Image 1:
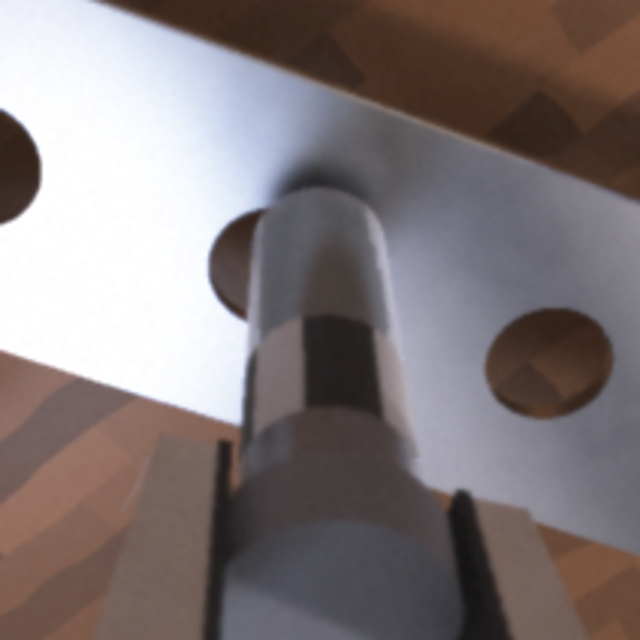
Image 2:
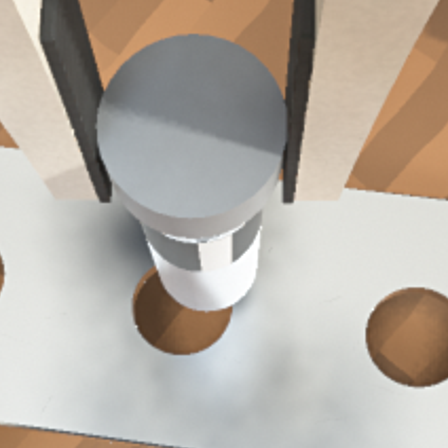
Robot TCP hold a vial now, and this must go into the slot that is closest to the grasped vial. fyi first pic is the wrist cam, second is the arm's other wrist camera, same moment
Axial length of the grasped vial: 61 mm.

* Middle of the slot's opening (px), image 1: [272, 269]
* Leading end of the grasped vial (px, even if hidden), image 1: [318, 243]
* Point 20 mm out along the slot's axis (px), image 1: [271, 343]
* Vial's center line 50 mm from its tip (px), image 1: [330, 521]
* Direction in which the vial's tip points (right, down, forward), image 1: [0.02, -0.50, 0.87]
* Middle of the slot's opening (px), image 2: [182, 305]
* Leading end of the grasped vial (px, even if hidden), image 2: [207, 264]
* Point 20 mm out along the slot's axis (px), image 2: [173, 269]
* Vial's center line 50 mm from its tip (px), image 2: [195, 160]
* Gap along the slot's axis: 0.0035 m
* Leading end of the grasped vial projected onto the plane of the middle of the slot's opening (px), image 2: [208, 270]
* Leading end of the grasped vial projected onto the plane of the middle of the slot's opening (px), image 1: [317, 232]
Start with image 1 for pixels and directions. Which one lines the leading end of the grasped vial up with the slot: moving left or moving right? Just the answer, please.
Left
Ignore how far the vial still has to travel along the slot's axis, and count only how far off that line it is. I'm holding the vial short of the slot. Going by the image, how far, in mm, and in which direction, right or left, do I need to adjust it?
5.7 mm, left
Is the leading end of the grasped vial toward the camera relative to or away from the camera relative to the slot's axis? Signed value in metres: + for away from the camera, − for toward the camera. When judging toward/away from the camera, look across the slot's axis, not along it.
-0.0048
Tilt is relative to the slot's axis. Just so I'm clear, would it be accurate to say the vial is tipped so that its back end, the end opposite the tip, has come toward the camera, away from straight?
No
